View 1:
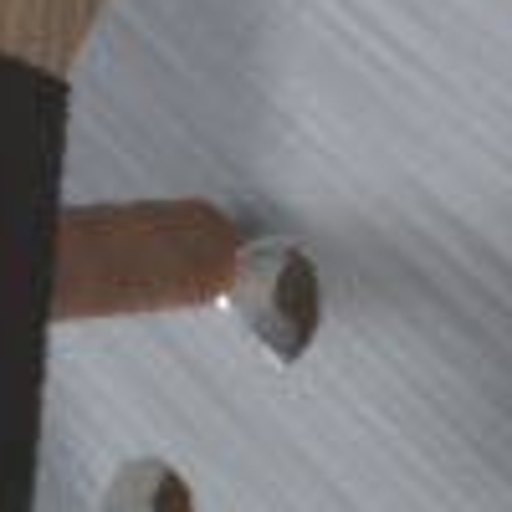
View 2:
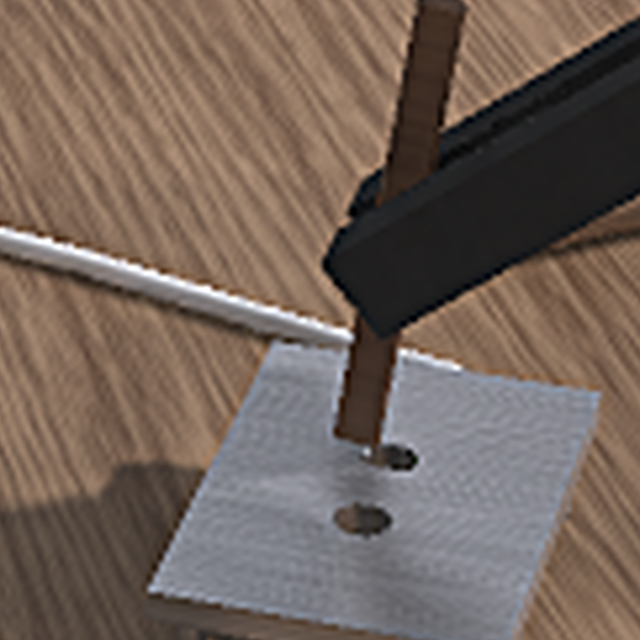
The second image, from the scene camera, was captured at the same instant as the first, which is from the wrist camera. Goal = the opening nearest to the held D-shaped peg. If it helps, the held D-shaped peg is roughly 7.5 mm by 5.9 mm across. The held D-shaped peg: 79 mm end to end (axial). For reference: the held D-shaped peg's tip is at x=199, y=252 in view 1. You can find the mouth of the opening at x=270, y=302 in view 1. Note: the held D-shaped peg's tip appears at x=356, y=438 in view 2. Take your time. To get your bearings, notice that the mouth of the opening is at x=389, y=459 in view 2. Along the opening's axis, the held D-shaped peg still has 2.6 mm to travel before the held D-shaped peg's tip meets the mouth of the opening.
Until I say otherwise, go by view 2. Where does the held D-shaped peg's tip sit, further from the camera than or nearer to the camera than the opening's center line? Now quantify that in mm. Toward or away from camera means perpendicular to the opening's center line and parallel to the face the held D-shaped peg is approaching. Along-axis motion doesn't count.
further, 1.3 mm
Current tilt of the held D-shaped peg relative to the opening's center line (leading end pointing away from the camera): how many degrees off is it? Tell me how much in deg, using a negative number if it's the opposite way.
1
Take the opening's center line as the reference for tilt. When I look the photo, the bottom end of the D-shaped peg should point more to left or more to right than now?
right
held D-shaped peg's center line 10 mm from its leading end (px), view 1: x=108, y=260
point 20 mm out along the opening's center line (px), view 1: x=60, y=298
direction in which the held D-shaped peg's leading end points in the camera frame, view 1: [0.60, 0.06, 0.79]
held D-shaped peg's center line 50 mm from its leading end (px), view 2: x=409, y=168
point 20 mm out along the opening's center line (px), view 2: x=393, y=349
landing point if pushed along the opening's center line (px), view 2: x=355, y=452
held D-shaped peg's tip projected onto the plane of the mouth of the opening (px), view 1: x=224, y=253
